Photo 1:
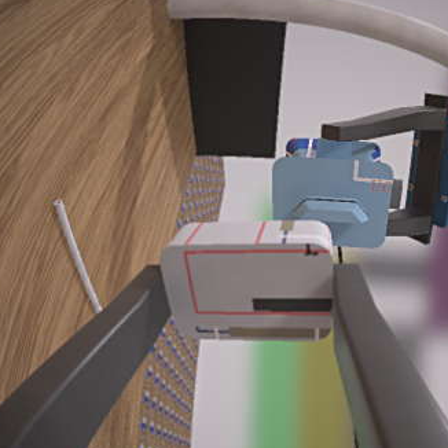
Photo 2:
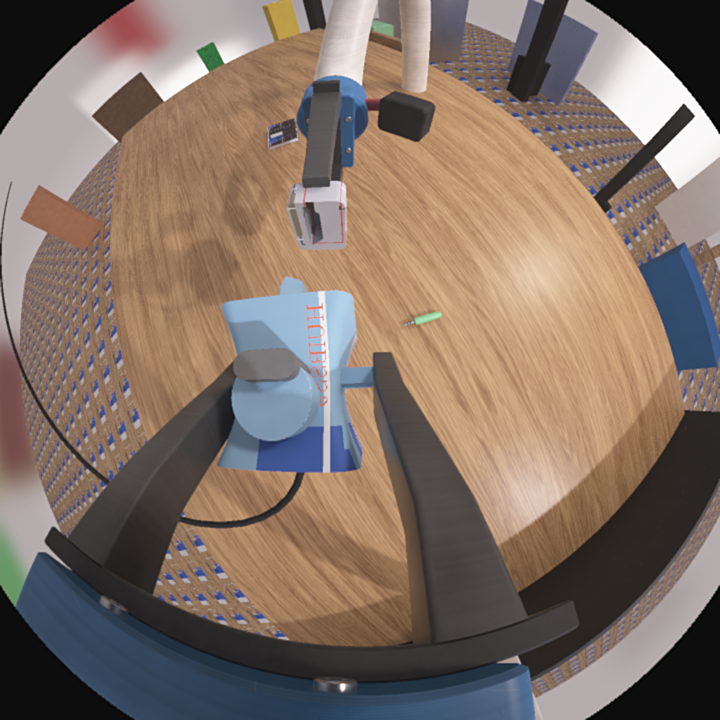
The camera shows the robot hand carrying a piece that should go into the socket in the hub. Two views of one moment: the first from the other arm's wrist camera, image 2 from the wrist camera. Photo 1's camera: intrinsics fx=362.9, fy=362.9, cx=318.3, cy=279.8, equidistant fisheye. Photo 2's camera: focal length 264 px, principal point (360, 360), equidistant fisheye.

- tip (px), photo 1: (330, 216)
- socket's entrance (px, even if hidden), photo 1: (260, 276)
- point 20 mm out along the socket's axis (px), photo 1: (268, 249)
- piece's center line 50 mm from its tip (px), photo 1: (331, 183)
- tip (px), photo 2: (300, 291)
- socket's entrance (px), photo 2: (313, 227)
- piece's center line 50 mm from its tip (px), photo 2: (299, 411)
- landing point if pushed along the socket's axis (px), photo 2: (310, 200)
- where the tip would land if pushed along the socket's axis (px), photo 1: (335, 274)
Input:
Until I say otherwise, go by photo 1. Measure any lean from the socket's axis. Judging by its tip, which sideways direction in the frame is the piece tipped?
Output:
Left
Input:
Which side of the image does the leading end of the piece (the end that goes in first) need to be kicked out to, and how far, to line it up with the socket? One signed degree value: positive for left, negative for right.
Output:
-2°
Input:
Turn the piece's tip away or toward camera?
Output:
toward
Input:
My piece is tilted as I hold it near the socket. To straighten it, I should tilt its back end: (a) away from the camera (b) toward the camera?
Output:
a
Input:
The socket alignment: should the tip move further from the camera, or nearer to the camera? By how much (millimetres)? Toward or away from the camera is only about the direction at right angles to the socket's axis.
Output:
further, 4 mm
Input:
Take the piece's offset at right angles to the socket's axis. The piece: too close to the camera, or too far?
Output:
Too close
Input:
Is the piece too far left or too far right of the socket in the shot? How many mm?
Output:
Right, 24 mm
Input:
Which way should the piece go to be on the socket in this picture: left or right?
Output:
left
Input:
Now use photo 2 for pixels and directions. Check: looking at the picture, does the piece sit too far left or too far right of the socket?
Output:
Too far left
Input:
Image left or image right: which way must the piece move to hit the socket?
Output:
Image right
